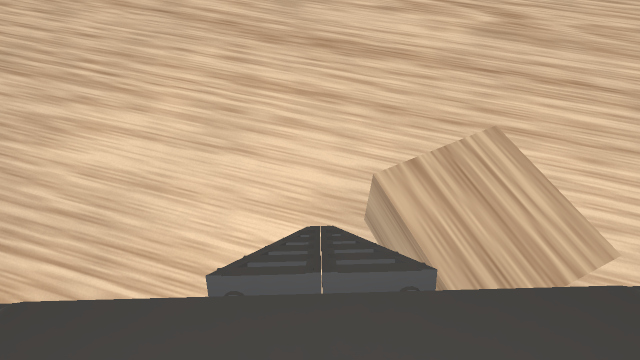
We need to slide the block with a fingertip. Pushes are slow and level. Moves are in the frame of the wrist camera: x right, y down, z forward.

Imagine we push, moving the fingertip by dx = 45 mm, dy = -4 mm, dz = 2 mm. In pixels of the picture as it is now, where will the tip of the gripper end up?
[453, 223]

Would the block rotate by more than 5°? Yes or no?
No

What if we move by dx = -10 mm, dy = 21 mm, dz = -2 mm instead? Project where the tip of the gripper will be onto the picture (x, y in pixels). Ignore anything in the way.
[289, 302]

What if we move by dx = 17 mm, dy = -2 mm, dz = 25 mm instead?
[362, 221]

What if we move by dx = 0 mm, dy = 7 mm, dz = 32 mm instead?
[320, 240]

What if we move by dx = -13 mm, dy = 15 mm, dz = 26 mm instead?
[287, 263]

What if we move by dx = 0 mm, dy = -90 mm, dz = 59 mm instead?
[320, 37]

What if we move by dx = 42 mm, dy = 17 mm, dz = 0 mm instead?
[445, 286]

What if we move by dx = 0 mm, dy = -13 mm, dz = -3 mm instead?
[320, 198]
